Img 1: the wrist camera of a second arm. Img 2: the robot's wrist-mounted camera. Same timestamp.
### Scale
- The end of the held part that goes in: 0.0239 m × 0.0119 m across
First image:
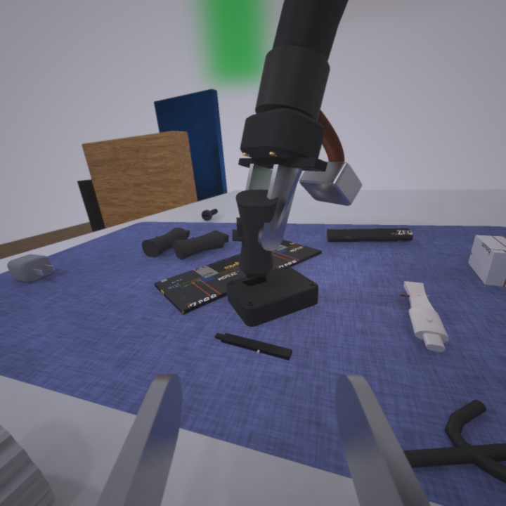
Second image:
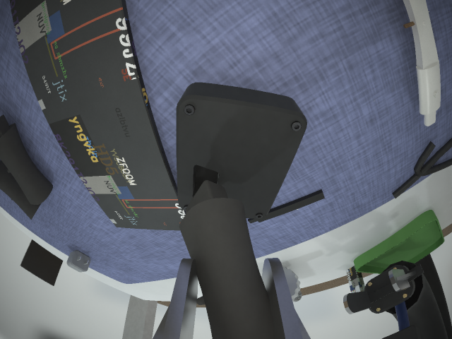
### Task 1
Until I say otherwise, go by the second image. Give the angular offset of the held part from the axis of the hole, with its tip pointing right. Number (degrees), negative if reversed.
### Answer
-18
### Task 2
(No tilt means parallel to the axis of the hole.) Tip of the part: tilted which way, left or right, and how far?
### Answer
18° to the left
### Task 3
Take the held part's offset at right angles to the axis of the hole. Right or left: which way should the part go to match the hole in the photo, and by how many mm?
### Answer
Left, 1 mm
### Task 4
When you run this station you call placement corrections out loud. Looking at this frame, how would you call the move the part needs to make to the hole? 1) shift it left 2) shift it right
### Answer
1
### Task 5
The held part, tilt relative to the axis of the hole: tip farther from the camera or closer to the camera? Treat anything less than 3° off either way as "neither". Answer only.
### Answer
closer
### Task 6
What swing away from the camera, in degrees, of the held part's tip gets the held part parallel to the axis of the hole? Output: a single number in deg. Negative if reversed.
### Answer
4
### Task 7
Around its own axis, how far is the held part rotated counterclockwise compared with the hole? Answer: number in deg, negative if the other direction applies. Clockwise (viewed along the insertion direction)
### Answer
-21
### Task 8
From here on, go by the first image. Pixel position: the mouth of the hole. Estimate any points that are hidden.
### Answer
(255, 281)
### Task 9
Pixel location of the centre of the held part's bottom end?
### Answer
(255, 273)
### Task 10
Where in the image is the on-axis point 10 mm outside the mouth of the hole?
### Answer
(255, 271)
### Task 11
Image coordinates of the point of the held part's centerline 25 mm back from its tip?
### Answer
(256, 251)
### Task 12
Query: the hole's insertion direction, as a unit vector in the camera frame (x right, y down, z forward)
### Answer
[0.07, 0.93, 0.36]
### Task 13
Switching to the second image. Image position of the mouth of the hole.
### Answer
(205, 184)
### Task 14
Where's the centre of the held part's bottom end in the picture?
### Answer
(205, 197)
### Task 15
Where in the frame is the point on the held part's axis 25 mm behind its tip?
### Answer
(219, 246)
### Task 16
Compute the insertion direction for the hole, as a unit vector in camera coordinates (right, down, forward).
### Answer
[0.03, -0.66, 0.75]
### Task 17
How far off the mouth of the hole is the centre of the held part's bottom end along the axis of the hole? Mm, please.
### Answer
8 mm
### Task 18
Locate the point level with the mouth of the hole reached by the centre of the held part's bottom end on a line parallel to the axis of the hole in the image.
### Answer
(206, 184)
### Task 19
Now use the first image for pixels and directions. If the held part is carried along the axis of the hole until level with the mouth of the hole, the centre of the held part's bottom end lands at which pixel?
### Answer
(256, 281)
